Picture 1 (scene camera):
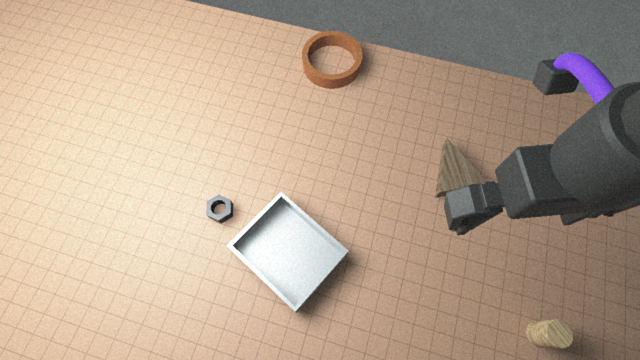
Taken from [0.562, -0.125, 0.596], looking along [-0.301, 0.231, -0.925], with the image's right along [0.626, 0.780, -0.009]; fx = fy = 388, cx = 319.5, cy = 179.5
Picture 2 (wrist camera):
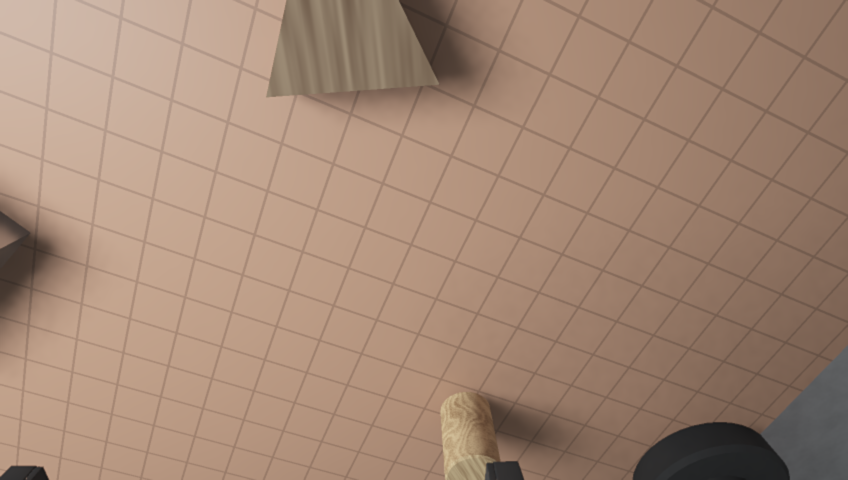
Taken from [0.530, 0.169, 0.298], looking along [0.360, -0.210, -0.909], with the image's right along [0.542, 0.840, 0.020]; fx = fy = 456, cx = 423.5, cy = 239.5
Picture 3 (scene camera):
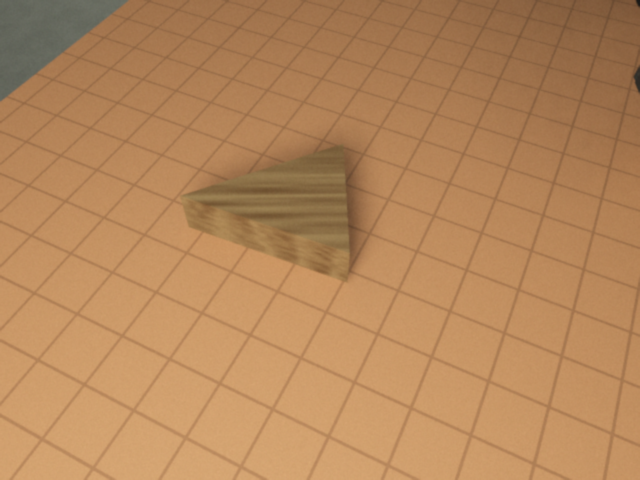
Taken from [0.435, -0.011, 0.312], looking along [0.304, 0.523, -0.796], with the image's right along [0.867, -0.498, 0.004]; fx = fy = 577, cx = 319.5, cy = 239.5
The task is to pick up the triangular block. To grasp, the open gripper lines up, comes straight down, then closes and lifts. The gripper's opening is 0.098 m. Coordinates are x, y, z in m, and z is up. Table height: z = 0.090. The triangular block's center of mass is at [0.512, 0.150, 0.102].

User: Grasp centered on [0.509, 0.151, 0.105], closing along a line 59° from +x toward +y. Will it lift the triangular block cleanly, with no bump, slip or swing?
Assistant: Yes
